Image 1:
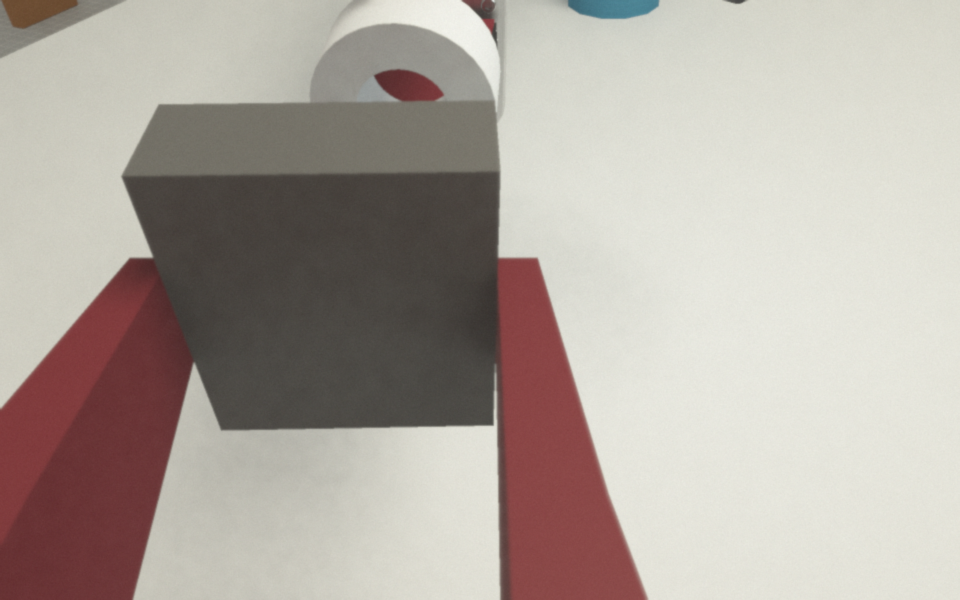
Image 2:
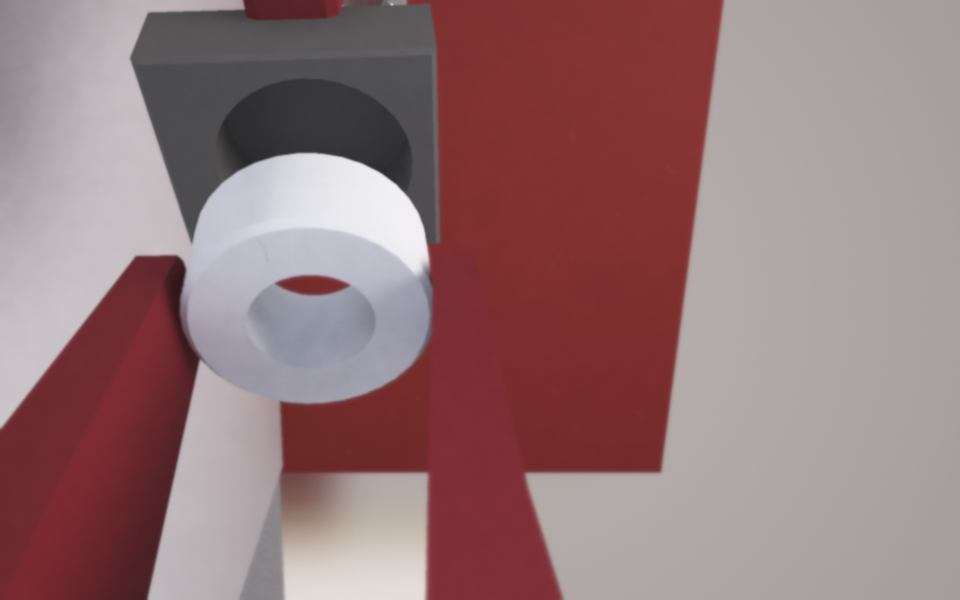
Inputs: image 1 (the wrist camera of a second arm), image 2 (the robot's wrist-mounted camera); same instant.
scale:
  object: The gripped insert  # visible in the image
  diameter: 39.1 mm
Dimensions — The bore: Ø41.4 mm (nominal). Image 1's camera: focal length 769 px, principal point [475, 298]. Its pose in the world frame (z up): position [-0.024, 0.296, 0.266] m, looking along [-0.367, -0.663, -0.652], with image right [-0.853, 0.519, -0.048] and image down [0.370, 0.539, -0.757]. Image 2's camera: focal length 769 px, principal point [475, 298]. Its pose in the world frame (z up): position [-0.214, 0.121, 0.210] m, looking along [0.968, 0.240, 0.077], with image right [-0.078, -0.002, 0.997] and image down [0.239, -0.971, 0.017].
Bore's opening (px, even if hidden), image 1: [346, 232]
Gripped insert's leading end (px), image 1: [403, 111]
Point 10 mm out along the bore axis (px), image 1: [351, 197]
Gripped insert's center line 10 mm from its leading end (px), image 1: [409, 86]
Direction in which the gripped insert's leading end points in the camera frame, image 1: [-0.07, 0.72, -0.69]
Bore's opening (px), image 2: [316, 165]
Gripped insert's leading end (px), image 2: [313, 252]
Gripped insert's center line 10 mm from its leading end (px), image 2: [312, 289]
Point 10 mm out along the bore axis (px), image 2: [314, 194]
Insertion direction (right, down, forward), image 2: [-0.11, -0.72, 0.69]
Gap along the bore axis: 36.9 mm
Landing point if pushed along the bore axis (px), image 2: [320, 131]
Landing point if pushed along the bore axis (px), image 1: [393, 223]
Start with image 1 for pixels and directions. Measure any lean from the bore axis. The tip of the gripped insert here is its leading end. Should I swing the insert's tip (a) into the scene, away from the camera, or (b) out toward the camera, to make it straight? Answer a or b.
b
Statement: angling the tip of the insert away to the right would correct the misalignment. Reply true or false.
true
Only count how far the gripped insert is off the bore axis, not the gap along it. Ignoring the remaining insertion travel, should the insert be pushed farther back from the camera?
Yes.
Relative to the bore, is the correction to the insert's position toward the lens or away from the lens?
Away from the lens
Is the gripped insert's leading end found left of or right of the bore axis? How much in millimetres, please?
7.9 mm right
